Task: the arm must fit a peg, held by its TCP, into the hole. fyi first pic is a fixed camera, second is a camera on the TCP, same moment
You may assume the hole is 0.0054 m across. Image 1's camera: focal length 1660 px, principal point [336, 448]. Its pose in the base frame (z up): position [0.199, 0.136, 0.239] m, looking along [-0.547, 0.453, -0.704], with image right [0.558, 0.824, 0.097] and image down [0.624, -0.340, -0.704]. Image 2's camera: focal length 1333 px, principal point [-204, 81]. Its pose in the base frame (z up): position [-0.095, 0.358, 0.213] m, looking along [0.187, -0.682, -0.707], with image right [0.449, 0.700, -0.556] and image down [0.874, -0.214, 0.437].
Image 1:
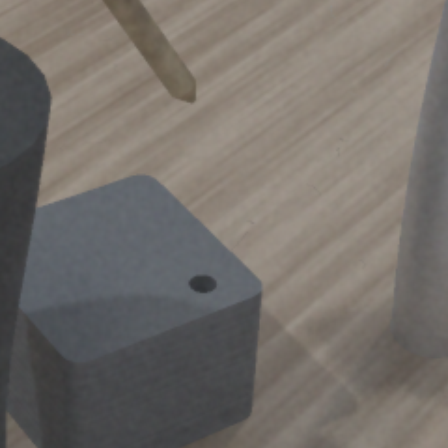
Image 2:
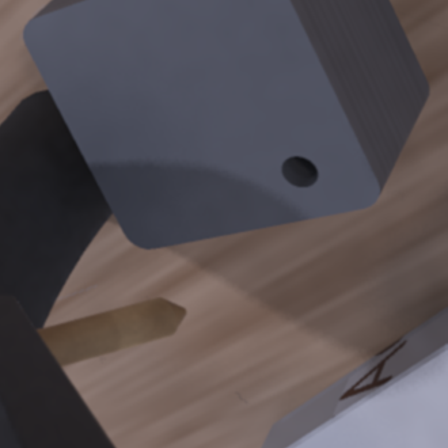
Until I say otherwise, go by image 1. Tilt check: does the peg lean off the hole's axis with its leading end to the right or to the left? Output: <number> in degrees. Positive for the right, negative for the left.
+34
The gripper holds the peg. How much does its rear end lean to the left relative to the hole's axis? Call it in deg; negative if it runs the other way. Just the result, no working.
+34
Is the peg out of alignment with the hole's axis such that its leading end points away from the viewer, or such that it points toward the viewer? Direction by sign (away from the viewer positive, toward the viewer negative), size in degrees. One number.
-2
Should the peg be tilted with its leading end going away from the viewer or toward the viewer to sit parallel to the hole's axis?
away
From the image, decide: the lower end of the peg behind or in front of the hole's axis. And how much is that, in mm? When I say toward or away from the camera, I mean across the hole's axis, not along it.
0.6 mm behind
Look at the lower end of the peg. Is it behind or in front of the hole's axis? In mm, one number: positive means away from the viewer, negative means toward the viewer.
+0.6
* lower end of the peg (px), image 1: [193, 101]
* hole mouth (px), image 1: [202, 283]
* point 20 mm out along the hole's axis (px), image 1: [207, 200]
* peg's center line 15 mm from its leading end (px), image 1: [145, 35]
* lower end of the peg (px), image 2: [184, 311]
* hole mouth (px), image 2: [299, 172]
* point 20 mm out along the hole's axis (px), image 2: [258, 240]
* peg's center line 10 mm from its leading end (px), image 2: [119, 329]
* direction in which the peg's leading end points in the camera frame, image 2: [0.93, -0.17, 0.33]
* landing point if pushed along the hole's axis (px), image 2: [278, 161]
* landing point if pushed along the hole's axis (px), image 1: [185, 281]
